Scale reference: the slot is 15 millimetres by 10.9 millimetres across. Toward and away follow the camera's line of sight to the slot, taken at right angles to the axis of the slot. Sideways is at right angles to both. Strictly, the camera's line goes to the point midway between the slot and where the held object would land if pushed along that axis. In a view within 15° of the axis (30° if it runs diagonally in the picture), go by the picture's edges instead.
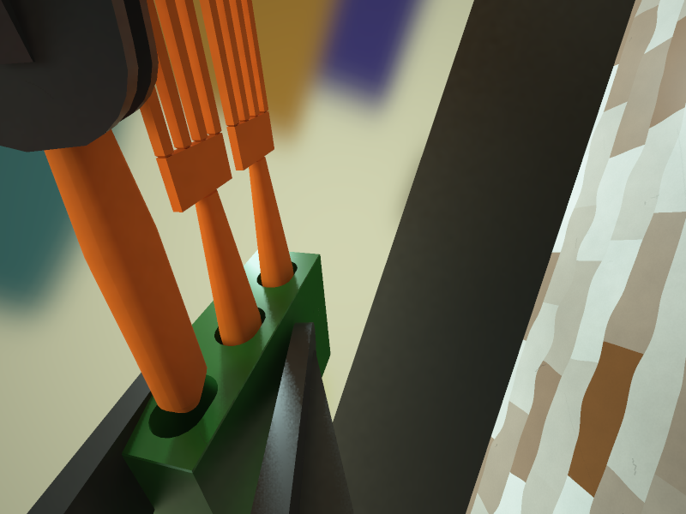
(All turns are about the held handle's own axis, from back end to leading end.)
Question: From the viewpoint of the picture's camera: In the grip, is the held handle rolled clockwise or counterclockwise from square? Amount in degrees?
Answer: 8° clockwise
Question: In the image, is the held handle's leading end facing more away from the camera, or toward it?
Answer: away
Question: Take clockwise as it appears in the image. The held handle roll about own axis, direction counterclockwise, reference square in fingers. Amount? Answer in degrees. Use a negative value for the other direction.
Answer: -8
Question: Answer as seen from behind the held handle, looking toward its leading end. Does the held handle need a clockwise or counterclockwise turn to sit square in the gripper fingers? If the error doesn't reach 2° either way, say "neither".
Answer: counterclockwise
